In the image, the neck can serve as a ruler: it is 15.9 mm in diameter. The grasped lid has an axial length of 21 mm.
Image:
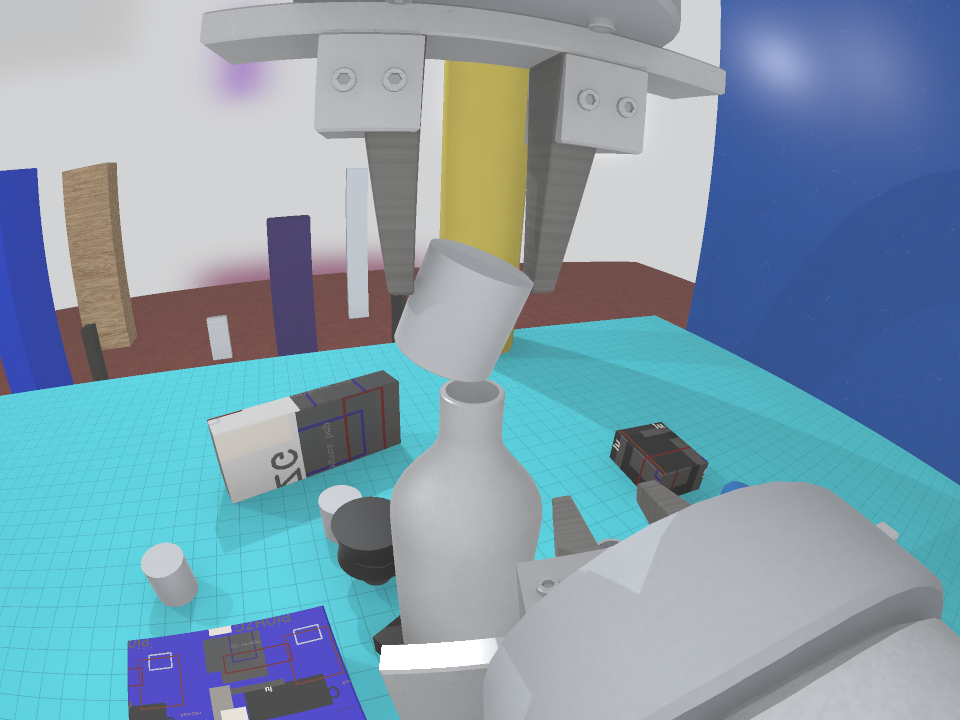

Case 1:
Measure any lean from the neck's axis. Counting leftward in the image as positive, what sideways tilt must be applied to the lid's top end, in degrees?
20°

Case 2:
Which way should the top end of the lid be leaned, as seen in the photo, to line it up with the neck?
Left

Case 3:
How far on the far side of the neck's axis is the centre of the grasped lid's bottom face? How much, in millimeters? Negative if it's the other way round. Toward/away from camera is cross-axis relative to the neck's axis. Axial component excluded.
-9.9

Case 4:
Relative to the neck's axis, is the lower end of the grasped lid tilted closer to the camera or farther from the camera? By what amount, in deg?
farther, 2°

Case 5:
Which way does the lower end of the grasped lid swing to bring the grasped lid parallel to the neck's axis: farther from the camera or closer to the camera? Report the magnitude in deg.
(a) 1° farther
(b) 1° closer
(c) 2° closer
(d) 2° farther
c

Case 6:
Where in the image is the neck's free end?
[472, 390]

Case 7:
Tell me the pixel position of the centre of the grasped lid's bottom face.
[443, 353]

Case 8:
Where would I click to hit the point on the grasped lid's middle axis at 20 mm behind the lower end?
[480, 266]

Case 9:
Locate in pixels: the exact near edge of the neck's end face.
[472, 406]

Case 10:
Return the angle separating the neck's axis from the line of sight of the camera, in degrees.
62°

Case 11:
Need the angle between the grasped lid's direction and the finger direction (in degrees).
20°

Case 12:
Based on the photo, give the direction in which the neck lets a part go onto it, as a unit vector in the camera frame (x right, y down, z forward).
[-0.06, 0.91, 0.40]

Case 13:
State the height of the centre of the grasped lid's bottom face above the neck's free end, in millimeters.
13.7 mm

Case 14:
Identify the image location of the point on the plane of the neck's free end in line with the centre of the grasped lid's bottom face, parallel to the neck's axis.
[441, 409]
